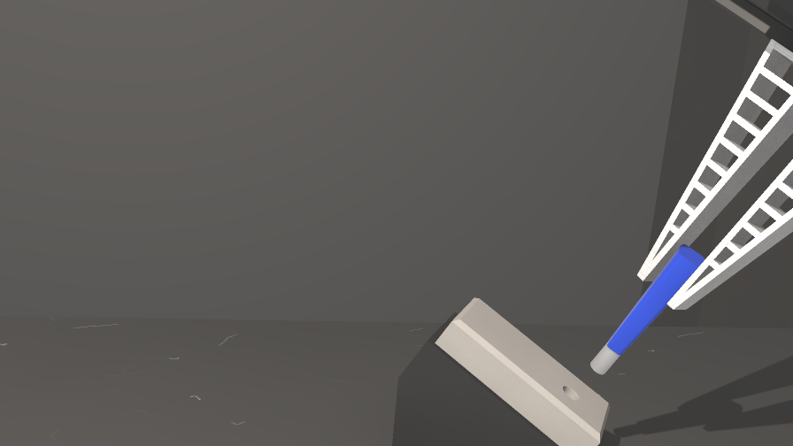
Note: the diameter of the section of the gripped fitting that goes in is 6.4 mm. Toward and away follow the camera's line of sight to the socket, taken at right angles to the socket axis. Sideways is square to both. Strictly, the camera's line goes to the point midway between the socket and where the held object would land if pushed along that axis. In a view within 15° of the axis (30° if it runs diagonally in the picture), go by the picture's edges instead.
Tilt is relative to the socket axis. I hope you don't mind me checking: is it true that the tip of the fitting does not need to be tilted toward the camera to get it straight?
No
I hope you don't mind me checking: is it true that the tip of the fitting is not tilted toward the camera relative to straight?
Yes
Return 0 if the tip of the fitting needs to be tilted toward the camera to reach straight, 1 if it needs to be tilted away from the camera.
0
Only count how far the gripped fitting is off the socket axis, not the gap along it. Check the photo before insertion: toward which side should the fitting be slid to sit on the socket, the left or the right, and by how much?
The left, 1 mm
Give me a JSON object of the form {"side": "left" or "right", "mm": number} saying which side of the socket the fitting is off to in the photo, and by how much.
{"side": "right", "mm": 1}
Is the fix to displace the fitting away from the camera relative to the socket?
No
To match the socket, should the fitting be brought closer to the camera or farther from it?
Closer
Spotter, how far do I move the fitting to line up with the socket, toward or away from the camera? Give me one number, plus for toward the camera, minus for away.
+2 mm
